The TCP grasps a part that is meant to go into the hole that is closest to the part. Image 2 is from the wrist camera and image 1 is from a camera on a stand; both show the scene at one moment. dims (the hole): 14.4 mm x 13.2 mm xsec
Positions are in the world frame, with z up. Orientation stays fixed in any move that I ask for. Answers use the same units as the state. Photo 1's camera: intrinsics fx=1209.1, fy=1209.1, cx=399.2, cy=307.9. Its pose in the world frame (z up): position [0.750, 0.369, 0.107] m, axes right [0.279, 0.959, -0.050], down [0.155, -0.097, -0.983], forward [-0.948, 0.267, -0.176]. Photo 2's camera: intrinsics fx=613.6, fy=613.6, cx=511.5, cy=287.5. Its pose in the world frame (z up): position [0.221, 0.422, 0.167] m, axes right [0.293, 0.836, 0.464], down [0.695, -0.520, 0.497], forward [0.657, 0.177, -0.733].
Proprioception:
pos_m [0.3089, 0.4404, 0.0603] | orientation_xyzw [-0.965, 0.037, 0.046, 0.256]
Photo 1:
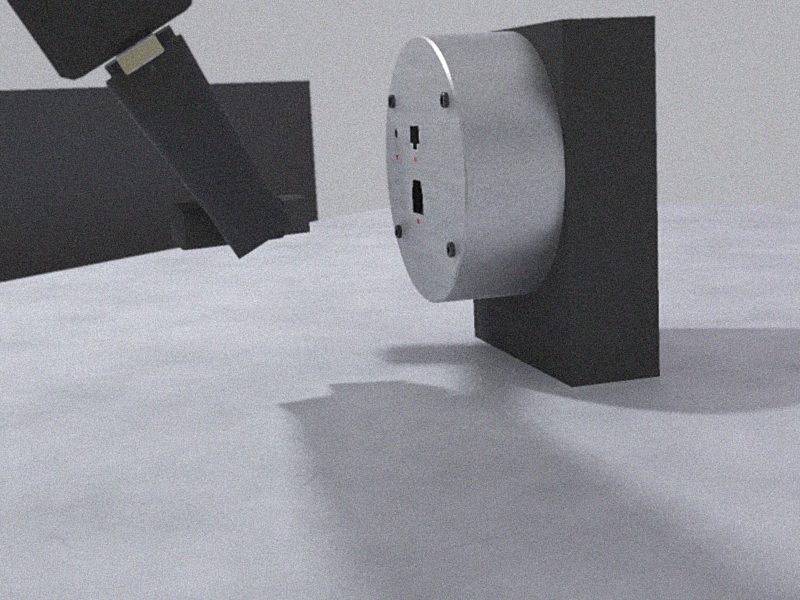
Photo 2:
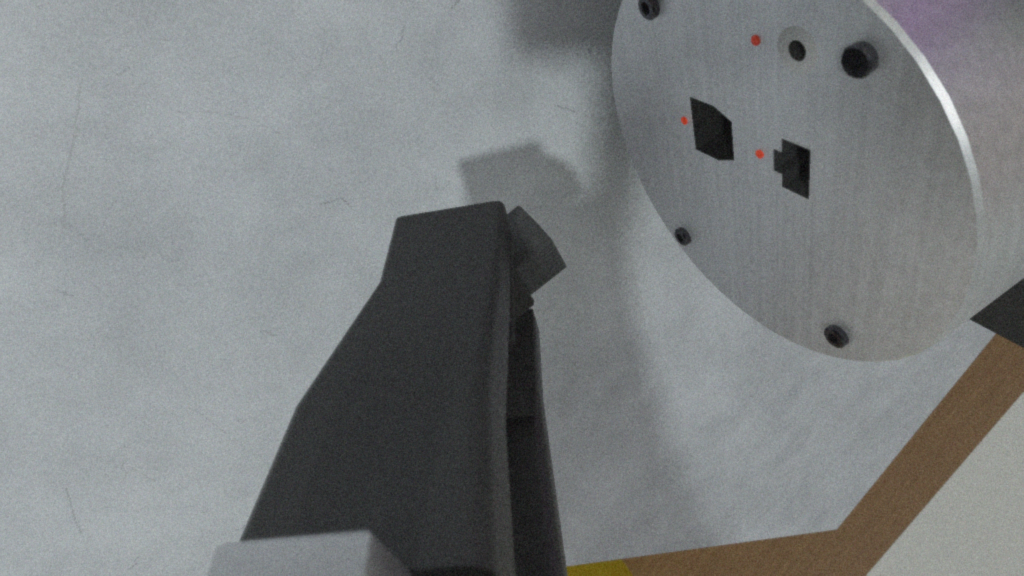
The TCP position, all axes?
[0.3089, 0.4404, 0.0603]

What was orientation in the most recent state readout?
[-0.965, 0.037, 0.046, 0.256]

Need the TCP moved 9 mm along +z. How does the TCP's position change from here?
[0.0000, 0.0000, 0.0090]
